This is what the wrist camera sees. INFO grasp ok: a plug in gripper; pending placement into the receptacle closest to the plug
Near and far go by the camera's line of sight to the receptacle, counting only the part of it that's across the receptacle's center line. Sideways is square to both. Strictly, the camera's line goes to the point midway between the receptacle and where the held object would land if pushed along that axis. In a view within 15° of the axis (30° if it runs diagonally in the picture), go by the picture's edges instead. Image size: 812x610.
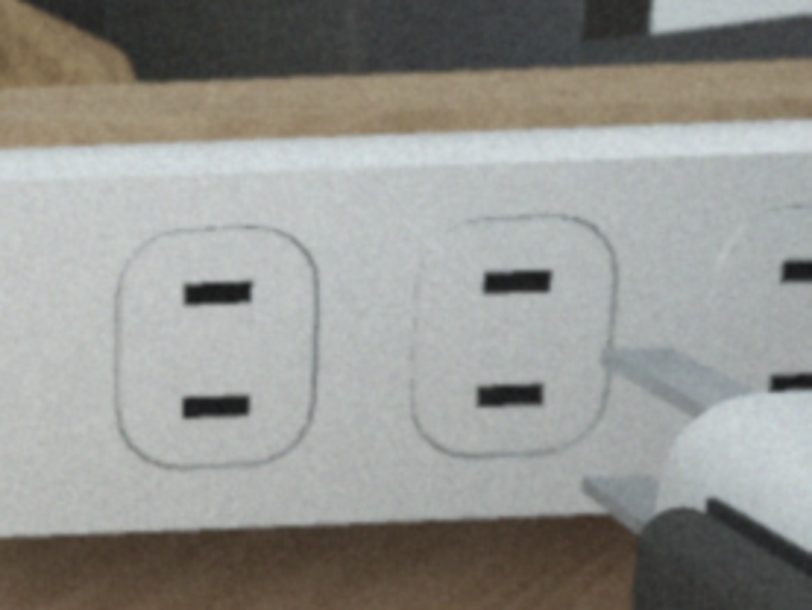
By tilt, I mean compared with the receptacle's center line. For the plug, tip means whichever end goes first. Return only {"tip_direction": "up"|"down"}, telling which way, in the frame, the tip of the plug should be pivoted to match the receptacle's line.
{"tip_direction": "down"}
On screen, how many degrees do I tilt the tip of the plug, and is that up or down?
3°, down
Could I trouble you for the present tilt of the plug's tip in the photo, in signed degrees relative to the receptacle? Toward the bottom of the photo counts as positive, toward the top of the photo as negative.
-3°
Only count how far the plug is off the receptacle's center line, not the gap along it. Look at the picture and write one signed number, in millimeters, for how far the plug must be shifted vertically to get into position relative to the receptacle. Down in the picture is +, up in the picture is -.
-1.8 mm
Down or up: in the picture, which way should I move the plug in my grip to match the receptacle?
up
